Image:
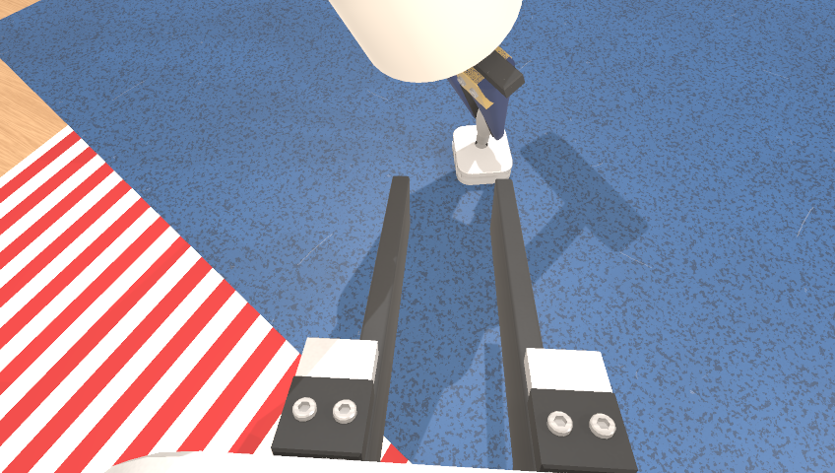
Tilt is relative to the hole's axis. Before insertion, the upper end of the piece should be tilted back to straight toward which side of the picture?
Left
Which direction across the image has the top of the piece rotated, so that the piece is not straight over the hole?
Right
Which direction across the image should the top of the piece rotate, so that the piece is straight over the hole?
Left
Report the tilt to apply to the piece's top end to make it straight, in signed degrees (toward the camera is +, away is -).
-8°
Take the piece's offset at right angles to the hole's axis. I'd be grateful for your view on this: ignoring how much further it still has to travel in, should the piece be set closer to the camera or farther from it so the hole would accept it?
closer
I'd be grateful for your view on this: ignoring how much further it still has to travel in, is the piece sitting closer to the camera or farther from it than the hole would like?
farther
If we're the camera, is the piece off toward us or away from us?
away from us
